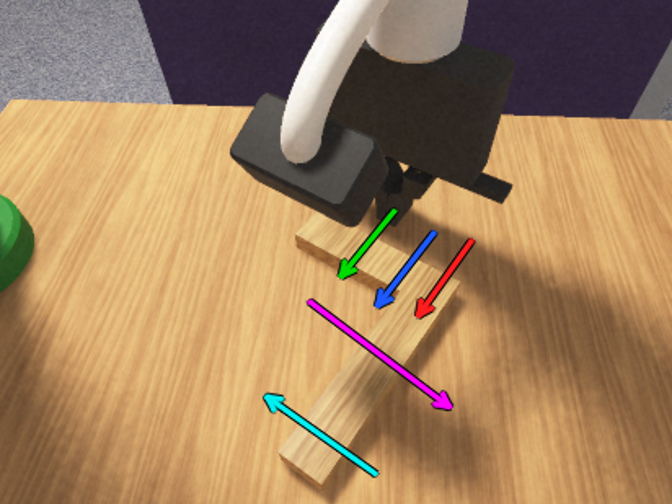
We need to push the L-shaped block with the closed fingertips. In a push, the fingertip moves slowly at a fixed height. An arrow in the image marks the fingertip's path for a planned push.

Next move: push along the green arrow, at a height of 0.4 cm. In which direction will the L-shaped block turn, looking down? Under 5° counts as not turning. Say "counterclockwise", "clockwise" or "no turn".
counterclockwise
